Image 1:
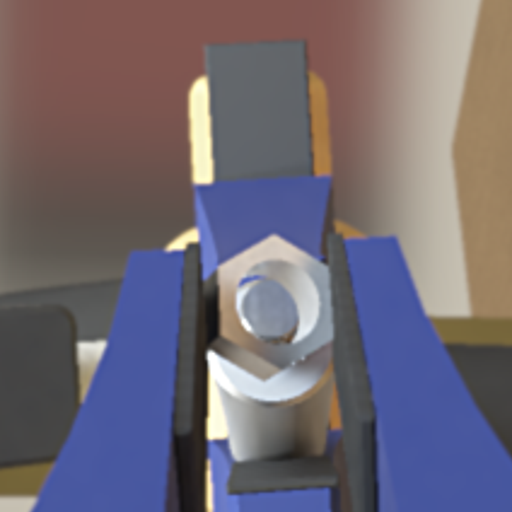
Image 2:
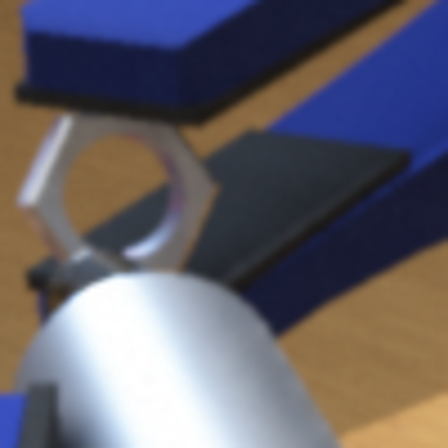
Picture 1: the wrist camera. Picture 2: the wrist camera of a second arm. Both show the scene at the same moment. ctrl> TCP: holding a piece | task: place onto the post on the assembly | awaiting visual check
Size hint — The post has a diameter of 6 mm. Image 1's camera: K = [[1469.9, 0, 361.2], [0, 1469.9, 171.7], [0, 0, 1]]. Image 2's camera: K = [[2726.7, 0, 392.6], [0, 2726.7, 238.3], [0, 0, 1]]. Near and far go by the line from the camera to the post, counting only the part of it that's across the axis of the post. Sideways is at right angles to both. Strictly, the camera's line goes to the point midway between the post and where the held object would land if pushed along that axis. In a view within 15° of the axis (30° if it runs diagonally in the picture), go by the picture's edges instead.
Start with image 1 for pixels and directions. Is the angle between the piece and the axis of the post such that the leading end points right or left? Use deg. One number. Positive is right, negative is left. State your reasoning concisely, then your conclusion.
Leading end at (259,316)
10 mm back along its center line: (297,286)
If it were straight, that would be at (256,285)
The difference has a component of 41.2 px right
At about 13.09 px/mm, that's 41.2 / 13.09 = 3.1 mm
Its back end leans asin(3.1 / 10) = 18° that way, so its leading end points left
Answer: -18

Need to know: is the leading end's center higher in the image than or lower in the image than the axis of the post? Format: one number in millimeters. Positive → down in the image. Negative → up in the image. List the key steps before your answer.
Leading end at (259,316), post at (271,308)
Gap along the axis ≈ 12.7 mm
Pushed straight on, it lands at (261,349)
Its miss has a component of 41.3 px down in the image
Scale that way ≈ 10.73 px/mm
Offset = 41.3 / 10.73 = 3.8 mm
Answer: 3.8
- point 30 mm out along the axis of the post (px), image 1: (266,208)
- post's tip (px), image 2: (98,300)
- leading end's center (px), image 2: (124,195)
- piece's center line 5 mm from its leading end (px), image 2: (111,194)
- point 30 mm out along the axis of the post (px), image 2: (14,129)
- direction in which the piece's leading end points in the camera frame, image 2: [0.24, 0.02, -0.97]
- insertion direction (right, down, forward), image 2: [0.27, 0.33, -0.90]
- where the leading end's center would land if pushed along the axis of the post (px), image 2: (168,272)

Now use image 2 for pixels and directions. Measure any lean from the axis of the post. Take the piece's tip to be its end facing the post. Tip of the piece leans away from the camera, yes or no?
No

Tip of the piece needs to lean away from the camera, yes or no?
Yes
